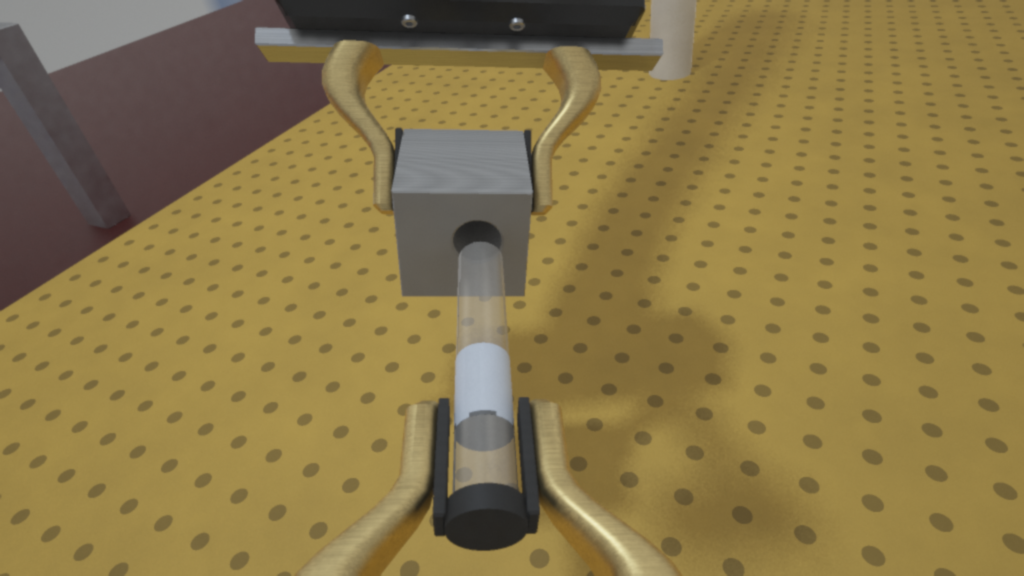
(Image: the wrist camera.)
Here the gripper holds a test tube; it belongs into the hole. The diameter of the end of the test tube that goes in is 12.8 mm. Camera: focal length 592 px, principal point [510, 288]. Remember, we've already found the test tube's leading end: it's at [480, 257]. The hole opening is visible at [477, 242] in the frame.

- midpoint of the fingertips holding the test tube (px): [483, 407]
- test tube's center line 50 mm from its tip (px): [483, 391]
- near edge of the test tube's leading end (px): [480, 241]
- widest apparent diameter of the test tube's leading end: 39 px
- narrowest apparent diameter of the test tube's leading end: 31 px
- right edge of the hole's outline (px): [501, 242]
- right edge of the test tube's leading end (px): [500, 257]
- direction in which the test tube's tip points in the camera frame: [-0.05, -0.64, 0.77]
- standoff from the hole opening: 0.0074 m
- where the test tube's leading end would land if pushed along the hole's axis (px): [480, 243]
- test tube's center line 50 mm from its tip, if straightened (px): [483, 390]

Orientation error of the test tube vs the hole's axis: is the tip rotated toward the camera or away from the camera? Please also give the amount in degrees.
toward, 0.1°

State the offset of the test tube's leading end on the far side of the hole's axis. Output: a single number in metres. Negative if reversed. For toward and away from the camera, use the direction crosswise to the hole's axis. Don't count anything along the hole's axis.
0.0003
